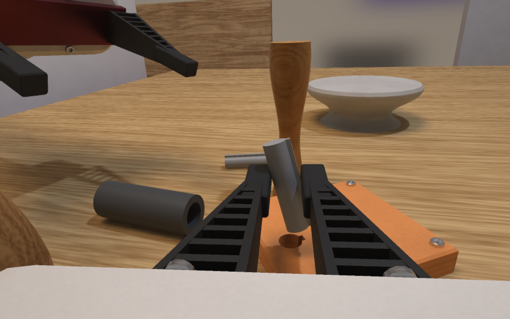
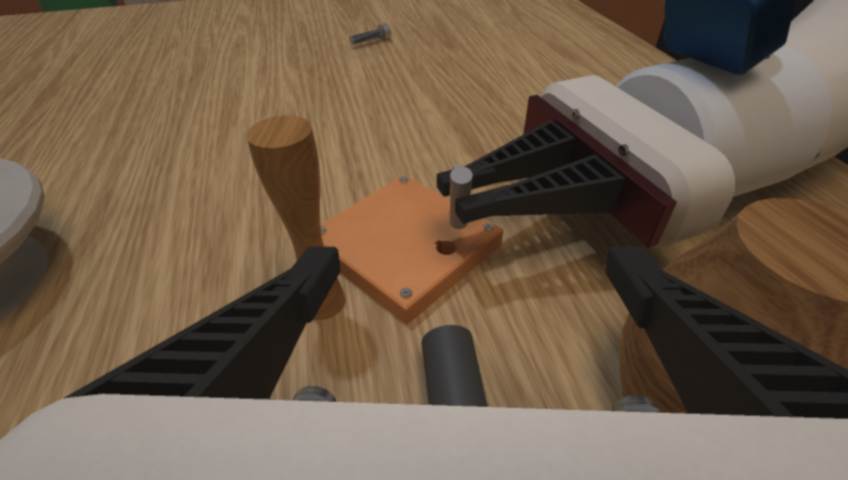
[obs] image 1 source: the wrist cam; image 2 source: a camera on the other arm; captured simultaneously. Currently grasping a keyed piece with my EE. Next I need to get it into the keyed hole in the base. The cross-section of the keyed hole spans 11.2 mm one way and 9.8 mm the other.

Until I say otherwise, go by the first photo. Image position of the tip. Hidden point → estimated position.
[297, 226]

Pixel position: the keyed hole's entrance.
[290, 240]

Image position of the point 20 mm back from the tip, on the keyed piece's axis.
[284, 178]

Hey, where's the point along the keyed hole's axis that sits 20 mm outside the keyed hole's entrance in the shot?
[290, 198]

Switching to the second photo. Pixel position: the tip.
[458, 221]

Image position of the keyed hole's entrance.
[446, 247]

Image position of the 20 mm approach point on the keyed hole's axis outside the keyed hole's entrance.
[447, 215]

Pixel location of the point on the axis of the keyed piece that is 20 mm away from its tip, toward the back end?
[460, 196]

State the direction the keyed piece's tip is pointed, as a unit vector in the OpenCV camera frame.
[0.04, 0.51, 0.86]

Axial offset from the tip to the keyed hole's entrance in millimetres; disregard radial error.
11.8 mm

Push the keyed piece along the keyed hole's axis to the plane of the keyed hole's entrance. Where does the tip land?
[457, 239]

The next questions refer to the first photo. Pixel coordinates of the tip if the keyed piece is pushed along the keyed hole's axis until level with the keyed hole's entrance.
[297, 252]

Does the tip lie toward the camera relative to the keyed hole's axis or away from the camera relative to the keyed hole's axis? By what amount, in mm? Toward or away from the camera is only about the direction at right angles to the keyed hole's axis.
7.2 mm toward

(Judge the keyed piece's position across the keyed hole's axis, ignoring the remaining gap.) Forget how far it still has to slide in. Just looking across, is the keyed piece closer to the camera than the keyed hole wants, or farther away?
closer

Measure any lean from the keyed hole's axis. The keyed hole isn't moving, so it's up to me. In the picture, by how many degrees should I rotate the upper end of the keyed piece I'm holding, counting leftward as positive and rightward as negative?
-15.0°

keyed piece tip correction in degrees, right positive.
-15.0

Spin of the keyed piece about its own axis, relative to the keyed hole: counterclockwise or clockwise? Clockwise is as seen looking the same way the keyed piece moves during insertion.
Clockwise

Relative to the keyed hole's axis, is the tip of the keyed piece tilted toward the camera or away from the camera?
Toward

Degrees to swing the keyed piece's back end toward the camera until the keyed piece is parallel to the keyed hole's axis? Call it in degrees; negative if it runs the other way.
7.0

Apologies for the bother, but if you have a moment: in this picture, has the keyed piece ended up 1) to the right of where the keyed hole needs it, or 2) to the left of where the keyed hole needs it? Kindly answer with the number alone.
1
